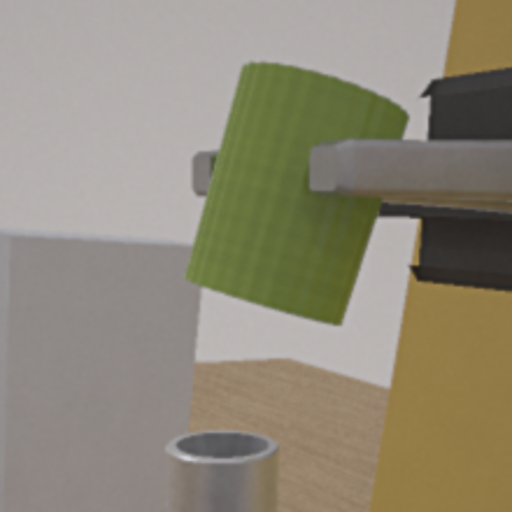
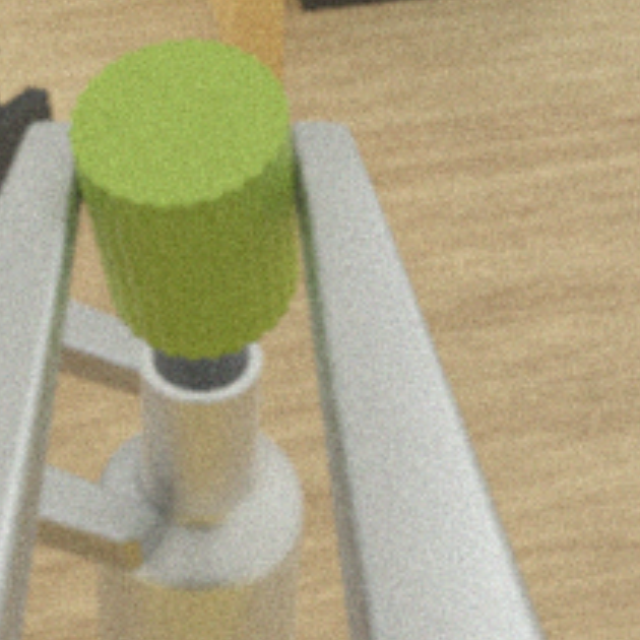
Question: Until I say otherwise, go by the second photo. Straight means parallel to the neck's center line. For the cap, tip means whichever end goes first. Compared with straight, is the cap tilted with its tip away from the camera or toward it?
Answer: It's tilted with its tip away from the camera.
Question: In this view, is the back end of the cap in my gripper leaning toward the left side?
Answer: Yes
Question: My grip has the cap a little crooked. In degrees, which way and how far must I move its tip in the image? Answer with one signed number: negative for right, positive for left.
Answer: 6°
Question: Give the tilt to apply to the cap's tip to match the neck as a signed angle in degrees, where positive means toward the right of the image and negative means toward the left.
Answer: -6°
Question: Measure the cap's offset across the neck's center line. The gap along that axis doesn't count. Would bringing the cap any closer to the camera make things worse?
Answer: Yes
